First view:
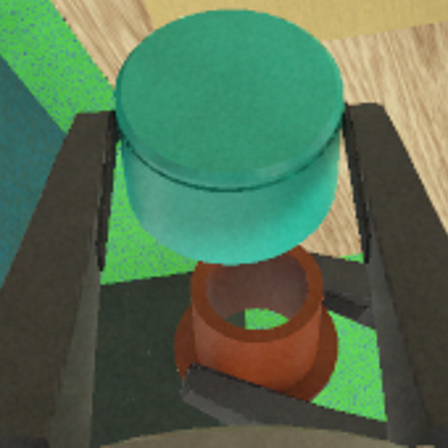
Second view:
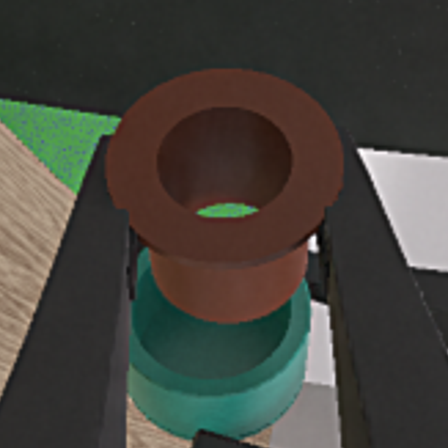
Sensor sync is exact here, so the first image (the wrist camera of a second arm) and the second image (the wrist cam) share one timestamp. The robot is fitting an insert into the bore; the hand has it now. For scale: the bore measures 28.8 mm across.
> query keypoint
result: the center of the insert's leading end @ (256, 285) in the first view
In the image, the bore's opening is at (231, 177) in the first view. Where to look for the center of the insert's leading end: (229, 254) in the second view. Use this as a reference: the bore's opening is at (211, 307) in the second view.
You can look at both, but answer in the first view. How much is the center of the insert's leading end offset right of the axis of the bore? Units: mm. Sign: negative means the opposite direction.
4
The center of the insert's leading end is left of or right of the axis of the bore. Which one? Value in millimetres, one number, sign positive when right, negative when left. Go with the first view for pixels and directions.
4
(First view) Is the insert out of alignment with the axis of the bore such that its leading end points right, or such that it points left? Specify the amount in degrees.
0 degrees
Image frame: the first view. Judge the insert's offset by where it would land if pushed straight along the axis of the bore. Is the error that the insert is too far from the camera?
No
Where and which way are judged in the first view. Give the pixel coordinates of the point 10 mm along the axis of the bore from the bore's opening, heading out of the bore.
(232, 209)
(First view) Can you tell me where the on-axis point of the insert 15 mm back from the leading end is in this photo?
(256, 322)
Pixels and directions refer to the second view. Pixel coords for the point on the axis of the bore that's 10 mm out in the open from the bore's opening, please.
(209, 282)
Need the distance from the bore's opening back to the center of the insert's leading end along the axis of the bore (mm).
29
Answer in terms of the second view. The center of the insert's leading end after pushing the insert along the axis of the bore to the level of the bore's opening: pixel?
(231, 333)
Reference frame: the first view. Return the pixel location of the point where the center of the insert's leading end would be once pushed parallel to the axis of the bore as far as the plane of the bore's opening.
(257, 199)
